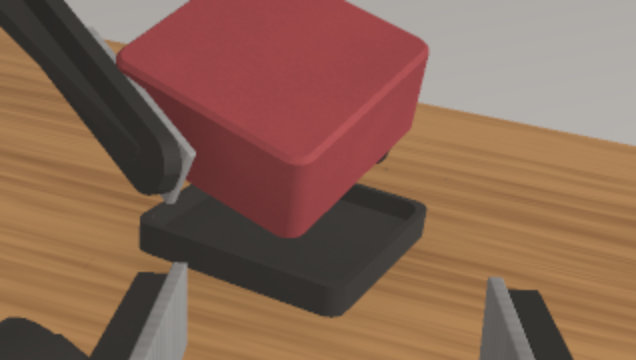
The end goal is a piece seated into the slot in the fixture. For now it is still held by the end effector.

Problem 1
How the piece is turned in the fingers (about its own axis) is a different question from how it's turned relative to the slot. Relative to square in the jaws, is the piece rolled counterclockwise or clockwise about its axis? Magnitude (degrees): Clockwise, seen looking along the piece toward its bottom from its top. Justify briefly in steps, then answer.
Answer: Across its bottom, its midline runs from (186, 85) to (354, 180)
Square in the fingers, that would run from (210, 72) to (330, 196)
So it's rolled about 18° counterclockwise
Answer: Counterclockwise, 18°

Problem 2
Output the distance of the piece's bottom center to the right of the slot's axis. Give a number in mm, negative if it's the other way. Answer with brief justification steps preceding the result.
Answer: Bottom at (267, 131), slot at (288, 212)
Gap along the axis ≈ 21.8 mm
Pushed straight in, it lands at (258, 226)
Its miss has a component of 28.2 px left
Scale that way ≈ 4.58 px/mm
Offset = 28.2 / 4.58 = 6.2 mm
Answer: -6.2

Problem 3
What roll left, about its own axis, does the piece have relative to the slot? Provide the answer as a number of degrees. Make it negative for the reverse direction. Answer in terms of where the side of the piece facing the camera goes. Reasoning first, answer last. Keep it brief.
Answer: Across its bottom, its midline runs from (186, 85) to (354, 180)
Matched to the slot, that would run from (179, 91) to (360, 173)
So it's rolled about 6° left
Answer: 6

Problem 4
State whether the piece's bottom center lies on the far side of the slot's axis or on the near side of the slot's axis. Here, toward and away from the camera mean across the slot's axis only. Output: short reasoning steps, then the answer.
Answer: Bottom at (267, 131), slot at (288, 212)
Gap along the axis ≈ 21.8 mm
Pushed straight in, it lands at (258, 226)
Its miss has a component of 17.1 px to the near side
Scale that way ≈ 2.03 px/mm
Offset = 17.1 / 2.03 = 8.4 mm
Answer: Near side

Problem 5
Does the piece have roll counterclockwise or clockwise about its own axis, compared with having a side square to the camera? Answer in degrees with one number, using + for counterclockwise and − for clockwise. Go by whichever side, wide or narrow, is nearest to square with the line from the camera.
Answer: -33

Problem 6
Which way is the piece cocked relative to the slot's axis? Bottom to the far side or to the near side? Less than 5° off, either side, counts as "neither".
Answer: Far side
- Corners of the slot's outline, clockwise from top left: (143, 218), (249, 153), (422, 205), (336, 285)
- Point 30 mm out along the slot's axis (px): (302, 82)
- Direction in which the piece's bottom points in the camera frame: [-0.06, 0.62, 0.78]
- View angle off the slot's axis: 64°
